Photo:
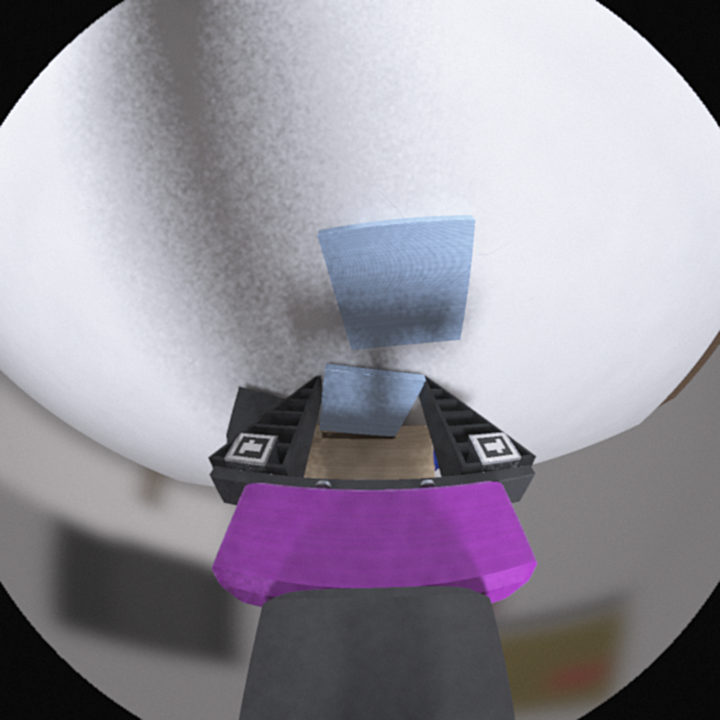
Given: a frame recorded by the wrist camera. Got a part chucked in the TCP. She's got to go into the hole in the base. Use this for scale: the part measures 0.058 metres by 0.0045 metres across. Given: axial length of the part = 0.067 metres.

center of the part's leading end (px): (358, 431)
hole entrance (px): (358, 435)
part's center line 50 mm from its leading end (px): (371, 390)
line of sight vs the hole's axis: 21°
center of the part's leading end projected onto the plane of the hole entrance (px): (358, 436)
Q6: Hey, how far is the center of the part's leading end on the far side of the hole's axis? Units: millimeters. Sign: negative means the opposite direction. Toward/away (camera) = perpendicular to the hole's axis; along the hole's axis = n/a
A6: -0.8
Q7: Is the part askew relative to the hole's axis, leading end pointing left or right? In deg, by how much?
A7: left, 11°
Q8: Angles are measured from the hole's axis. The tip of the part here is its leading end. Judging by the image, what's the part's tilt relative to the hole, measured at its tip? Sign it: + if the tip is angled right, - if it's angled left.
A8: -11°
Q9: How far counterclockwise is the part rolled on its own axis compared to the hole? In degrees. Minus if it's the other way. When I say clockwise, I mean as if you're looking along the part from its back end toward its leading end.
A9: 0
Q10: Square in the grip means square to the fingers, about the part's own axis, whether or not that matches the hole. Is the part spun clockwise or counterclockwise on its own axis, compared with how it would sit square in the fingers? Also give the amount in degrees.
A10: counterclockwise, 1°
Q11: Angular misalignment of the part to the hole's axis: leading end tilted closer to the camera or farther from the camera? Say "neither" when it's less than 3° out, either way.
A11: closer
